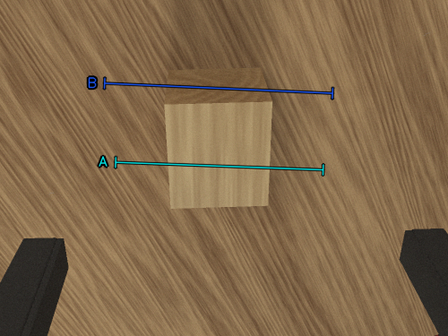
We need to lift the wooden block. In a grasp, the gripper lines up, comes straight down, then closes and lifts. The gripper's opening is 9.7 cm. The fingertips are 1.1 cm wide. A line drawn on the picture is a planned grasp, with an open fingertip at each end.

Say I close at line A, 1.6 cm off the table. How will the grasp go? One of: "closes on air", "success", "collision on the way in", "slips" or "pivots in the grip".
success
